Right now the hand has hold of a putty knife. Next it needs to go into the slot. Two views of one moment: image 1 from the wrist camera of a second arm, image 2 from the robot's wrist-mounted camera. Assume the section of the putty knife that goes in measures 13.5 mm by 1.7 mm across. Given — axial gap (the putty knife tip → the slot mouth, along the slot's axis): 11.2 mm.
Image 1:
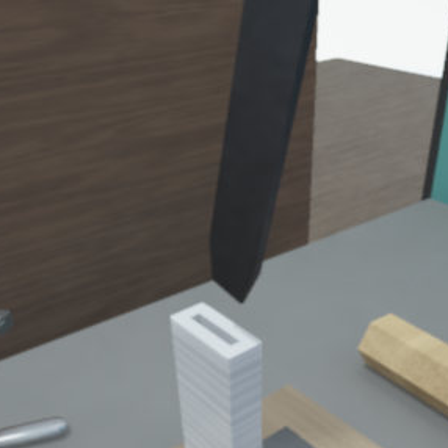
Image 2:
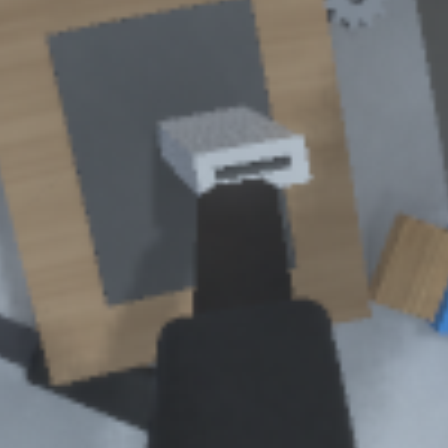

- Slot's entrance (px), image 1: [214, 329]
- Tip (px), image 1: [227, 291]
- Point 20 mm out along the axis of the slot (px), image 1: [209, 241]
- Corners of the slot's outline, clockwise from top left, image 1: [189, 317], [199, 313], [240, 341], [230, 346]
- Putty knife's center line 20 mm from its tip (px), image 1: [244, 196]
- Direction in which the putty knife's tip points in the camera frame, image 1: [-0.16, 0.74, 0.66]
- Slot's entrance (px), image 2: [252, 168]
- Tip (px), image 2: [237, 183]
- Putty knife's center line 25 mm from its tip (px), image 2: [239, 226]
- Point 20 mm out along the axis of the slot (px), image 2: [274, 184]
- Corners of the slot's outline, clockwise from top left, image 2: [213, 168], [289, 154], [291, 167], [216, 182]
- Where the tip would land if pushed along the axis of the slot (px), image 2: [226, 174]
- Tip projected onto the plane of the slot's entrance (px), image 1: [229, 338]

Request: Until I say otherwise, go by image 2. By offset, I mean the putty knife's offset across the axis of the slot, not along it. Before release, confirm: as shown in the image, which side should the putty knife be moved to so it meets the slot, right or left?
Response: Right

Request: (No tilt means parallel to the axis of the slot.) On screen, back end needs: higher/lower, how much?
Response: Higher, 7°

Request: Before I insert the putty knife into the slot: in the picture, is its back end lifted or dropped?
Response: Dropped

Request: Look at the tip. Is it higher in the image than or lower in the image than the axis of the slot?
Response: Lower

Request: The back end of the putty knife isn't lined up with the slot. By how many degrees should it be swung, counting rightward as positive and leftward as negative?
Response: +9°

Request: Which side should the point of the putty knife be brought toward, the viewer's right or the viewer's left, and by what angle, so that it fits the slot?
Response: The viewer's left, 9°

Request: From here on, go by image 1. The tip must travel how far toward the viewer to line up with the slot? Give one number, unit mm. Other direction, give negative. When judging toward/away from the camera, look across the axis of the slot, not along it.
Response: -3.9

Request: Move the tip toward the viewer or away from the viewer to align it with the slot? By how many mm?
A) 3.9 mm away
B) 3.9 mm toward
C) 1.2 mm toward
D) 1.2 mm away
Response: A

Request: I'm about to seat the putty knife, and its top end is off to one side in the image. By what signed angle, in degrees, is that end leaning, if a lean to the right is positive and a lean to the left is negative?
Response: 11°

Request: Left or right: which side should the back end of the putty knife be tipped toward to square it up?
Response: Left
